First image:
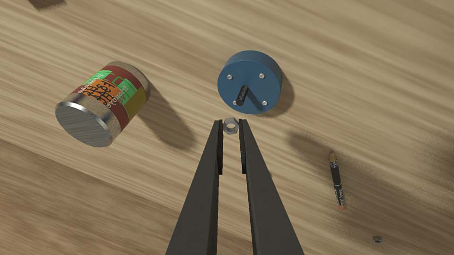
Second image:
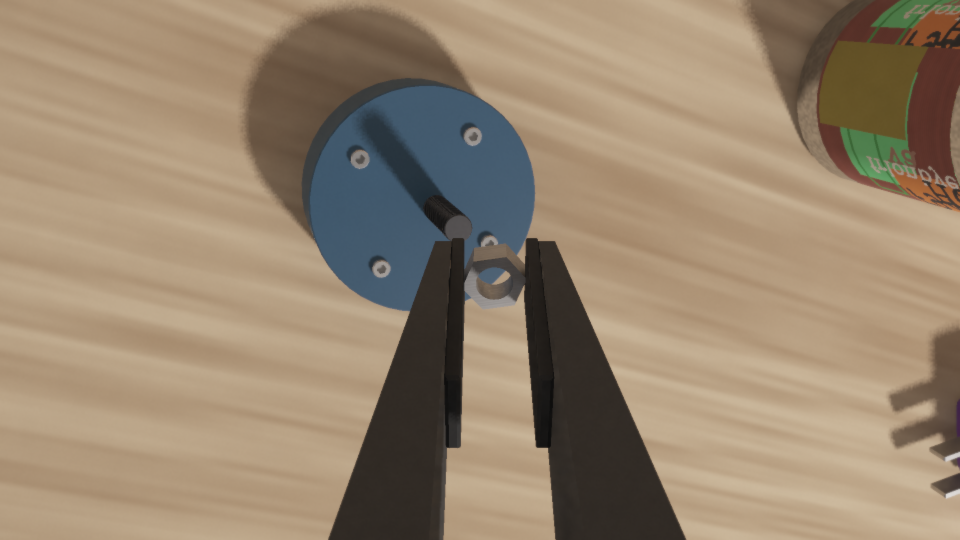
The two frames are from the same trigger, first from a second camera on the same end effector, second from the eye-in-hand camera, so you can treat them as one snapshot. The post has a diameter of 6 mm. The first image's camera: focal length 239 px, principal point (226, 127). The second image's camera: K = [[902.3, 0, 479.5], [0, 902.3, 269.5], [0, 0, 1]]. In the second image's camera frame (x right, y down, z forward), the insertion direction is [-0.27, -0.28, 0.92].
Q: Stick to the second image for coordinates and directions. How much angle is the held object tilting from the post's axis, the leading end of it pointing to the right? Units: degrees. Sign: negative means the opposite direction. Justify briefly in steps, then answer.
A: Leading end at (494, 268)
10 mm back along its center line: (494, 299)
If it were straight, that would be at (511, 285)
The difference has a component of 15.5 px to the left
At about 5.84 px/mm, that's 15.5 / 5.84 = 2.7 mm
Its back end leans asin(2.7 / 10) = 16° that way, so its leading end points to the right
So: 16
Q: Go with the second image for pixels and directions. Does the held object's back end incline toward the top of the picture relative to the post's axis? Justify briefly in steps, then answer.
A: Leading end at (494, 268)
10 mm back along its center line: (494, 299)
If it were straight, that would be at (511, 285)
The difference has a component of 13.3 px toward the bottom of the picture
At about 5.78 px/mm, that's 13.3 / 5.78 = 2.3 mm
Its back end leans asin(2.3 / 10) = 13° that way, so its leading end points toward the top of the picture
So: no
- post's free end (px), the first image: (239, 103)
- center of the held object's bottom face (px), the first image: (230, 124)
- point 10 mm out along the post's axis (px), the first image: (236, 111)
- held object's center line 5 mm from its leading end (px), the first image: (230, 127)
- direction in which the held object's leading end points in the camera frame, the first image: [0.00, -0.50, 0.87]
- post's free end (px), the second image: (458, 228)
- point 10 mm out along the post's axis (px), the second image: (471, 241)
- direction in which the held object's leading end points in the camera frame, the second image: [0.00, -0.50, 0.87]
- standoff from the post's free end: 24.5 mm
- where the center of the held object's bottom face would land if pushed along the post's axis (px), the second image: (458, 234)
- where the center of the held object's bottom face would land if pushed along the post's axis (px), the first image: (239, 101)
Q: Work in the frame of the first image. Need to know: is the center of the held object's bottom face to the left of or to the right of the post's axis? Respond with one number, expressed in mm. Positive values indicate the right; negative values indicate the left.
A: -0.4
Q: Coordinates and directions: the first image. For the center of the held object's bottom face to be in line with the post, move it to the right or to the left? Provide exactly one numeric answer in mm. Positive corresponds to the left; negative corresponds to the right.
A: -0.4
